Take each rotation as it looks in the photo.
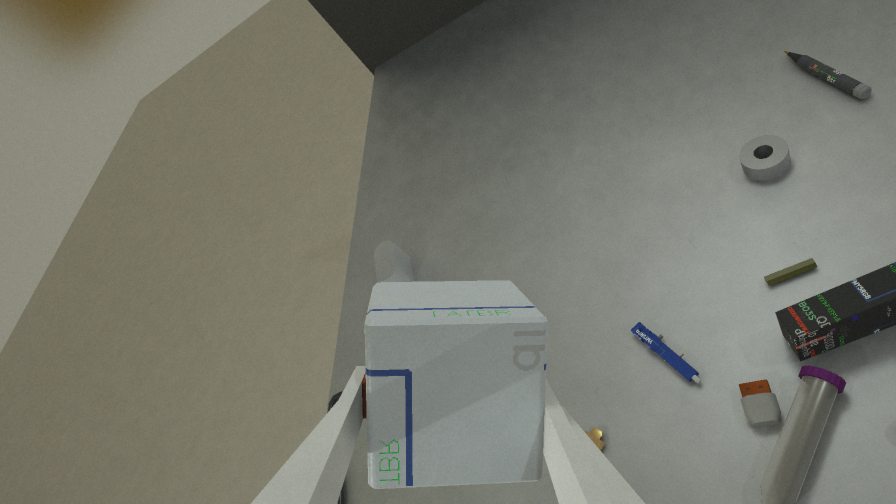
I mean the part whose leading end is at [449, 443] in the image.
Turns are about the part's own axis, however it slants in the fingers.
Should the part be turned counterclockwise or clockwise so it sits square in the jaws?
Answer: clockwise
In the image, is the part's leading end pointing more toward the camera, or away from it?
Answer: away
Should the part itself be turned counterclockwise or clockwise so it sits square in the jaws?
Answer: clockwise
